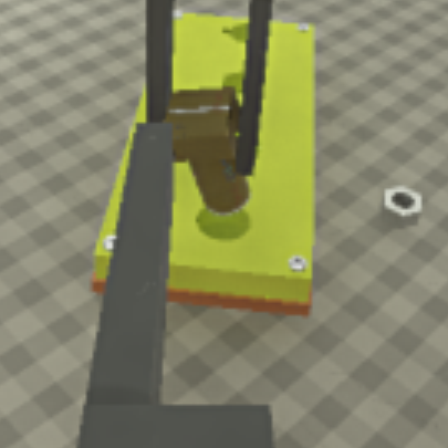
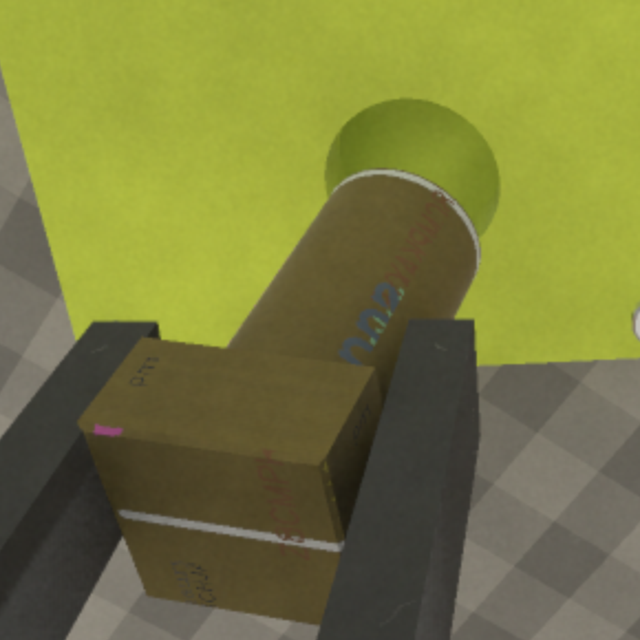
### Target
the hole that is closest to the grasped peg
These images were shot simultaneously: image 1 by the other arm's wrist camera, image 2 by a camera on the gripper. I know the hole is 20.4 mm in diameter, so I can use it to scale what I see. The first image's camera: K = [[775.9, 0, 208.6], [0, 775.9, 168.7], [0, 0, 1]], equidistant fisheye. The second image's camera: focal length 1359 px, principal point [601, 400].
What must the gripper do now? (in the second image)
Swing the grasped peg's tail end 9° right and 16° closer to the camera, pivoting on its tip. Then slide it straight in.
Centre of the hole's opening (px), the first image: [223, 221]
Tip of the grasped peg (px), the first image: [226, 195]
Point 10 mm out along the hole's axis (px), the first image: [225, 201]
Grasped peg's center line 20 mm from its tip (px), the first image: [214, 160]
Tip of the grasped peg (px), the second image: [402, 238]
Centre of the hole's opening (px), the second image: [412, 183]
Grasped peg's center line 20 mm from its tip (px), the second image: [333, 354]
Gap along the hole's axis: 14 mm
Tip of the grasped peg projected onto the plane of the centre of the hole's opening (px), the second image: [416, 191]
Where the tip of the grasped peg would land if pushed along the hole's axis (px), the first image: [224, 222]
